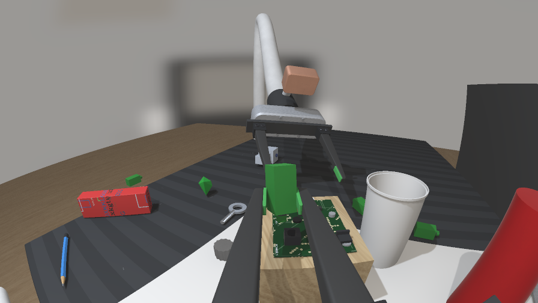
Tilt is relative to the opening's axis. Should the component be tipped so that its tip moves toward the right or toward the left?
Its tip should move toward the left.

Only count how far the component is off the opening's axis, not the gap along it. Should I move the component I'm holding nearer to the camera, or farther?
I should move it farther.

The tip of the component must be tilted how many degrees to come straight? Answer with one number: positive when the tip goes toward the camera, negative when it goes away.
-14.8°

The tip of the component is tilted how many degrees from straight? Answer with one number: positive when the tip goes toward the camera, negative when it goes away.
+14.8°

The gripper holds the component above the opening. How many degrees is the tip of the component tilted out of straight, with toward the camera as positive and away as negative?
+14.8°

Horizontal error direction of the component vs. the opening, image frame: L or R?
L
